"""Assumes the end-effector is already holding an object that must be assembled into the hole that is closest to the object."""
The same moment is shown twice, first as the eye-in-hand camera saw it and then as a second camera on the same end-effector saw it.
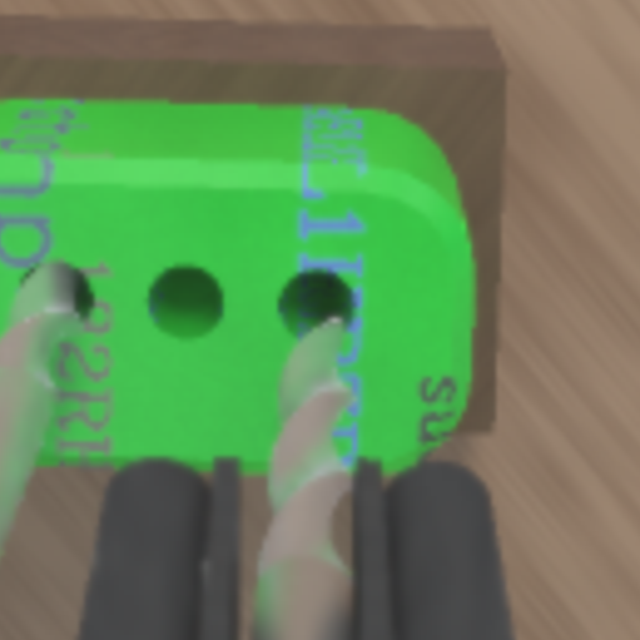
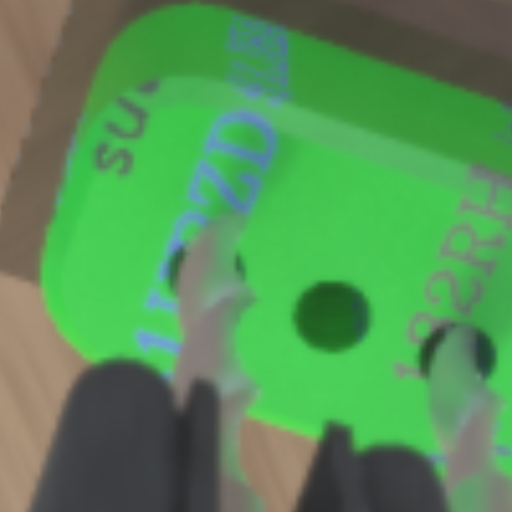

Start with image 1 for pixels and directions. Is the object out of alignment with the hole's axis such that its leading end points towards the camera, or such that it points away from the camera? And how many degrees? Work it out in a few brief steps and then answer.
If it were straight, the object would be seen about 20° from end-on
It's seen about 20° from end-on
Its rear end leans 20 - 20 = 0°
Final answer: 0°
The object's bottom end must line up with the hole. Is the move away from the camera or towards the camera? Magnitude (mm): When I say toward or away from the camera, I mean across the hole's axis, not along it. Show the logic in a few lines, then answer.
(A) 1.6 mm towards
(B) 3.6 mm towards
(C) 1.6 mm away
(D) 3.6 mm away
Image 1: leading end at (319, 350), hole at (317, 306)
Image 2: leading end at (217, 234), hole at (205, 274)
Let g be the gap along the axis, d the offset away from image 1's camera, and s the offset to the right in image 1
s ≈ 0.3 mm
In image 1 it looks 3.5 mm out along the axis: 0.32 g + 0.95 d = 3.5
In image 2 it looks -3.2 mm out along the axis: 0.4 g - 0.88 d - 0.25 s = -3.2
Solving: g = 0.2 mm, d = 3.6 mm
Final answer: B
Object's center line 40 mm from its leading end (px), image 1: (306, 574)
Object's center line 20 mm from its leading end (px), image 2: (216, 345)
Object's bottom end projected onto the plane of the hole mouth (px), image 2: (217, 233)
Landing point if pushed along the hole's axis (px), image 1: (320, 349)
